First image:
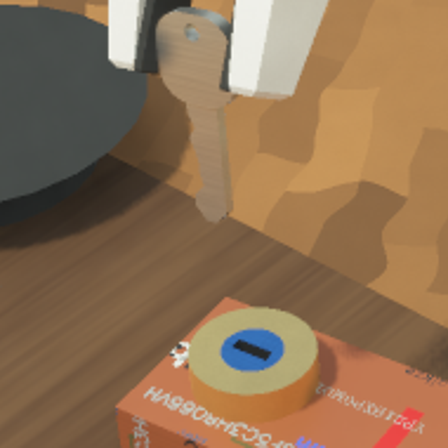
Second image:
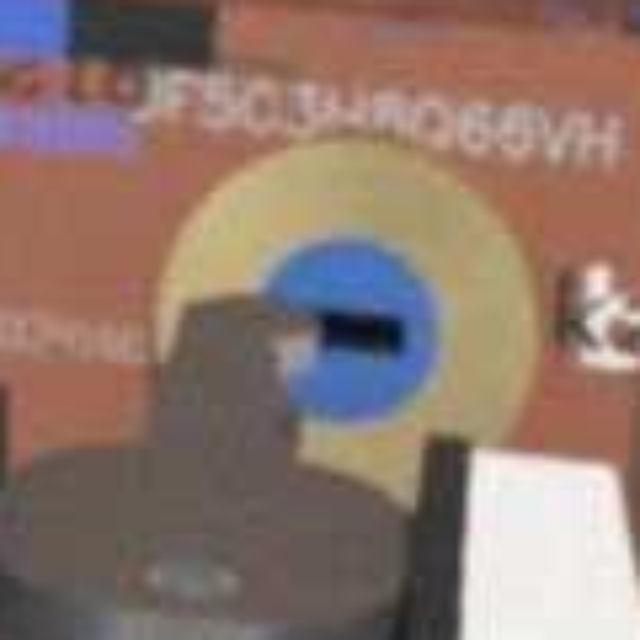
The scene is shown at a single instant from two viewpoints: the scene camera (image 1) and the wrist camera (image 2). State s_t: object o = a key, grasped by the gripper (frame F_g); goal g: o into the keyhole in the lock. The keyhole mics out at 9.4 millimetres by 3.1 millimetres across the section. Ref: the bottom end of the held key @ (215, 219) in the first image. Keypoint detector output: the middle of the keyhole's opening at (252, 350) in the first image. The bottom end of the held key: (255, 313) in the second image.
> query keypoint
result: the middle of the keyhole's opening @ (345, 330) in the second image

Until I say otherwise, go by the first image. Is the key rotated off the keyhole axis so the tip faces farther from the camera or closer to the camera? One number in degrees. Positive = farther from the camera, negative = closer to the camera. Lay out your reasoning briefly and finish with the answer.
If it were straight, the key would be seen about 53° from end-on
It's seen about 64° from end-on
Its rear end leans 64 - 53 = 11° farther from the camera, so its tip points closer to the camera
So: -11

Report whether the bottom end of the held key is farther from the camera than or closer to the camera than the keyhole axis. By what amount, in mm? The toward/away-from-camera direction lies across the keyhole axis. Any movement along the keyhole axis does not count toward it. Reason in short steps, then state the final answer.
The first image: tip at (215, 219), keyhole at (252, 350)
The second image: tip at (255, 313), keyhole at (345, 330)
Let g be the gap along the axis, d the offset away from the first image's camera, and s the offset to the right in the first image
s ≈ -5.1 mm
In the first image it looks 28.1 mm out along the axis: 0.76 g + 0.65 d = 28.1
In the second image it looks -5.0 mm across the axis (right is positive): 0.96 d - 0.29 s = -5.0
Solving: g = 42.7 mm, d = -6.7 mm
So: closer, 6.7 mm

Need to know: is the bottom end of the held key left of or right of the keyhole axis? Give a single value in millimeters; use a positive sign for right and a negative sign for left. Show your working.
Tip at (215, 219), keyhole at (252, 350)
Gap along the axis ≈ 42.7 mm
Pushed straight in, it lands at (232, 372)
Its miss has a component of 22.3 px left
Scale that way ≈ 4.41 px/mm
Offset = 22.3 / 4.41 = 5.1 mm
So: -5.1
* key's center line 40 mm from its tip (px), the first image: (198, 47)
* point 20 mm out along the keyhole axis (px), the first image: (245, 280)
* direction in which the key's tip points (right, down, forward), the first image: [0.09, 0.95, 0.29]
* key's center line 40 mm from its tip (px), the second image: (195, 577)
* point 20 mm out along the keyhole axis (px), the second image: (305, 378)
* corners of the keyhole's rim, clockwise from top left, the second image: (287, 304), (407, 317), (403, 357), (284, 344)
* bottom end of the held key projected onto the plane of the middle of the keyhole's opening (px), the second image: (351, 222)

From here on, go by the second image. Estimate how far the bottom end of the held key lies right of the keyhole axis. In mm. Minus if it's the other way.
+0.4
